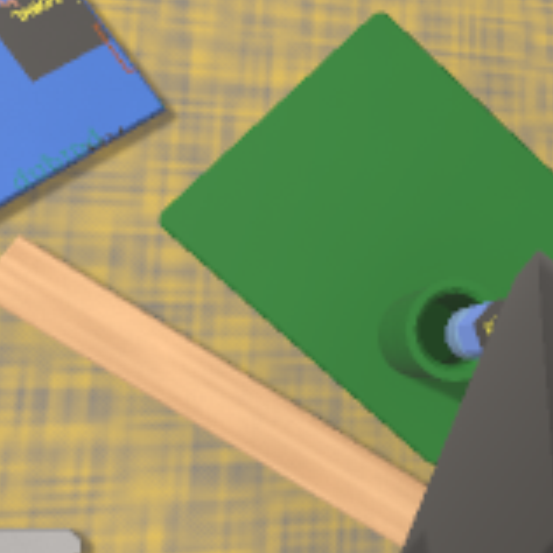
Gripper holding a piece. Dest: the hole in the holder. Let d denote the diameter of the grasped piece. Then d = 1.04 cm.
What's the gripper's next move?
It's lined up and straight, so guide it straight in.
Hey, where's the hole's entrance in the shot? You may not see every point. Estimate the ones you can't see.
[456, 329]
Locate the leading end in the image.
[469, 333]
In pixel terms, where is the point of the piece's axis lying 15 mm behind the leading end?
[488, 330]
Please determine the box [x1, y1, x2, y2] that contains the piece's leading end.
[449, 312, 489, 354]
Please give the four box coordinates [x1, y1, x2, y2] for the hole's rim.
[420, 292, 491, 366]
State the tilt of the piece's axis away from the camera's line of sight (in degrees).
13 degrees
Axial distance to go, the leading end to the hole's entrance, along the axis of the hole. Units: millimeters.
Can't tell exactly when looking along the axis: about 0 to 22 mm. A side view would help.
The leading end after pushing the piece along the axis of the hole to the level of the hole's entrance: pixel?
[453, 335]
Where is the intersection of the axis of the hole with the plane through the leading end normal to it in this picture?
[473, 326]
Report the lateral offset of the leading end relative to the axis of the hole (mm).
1.6 mm
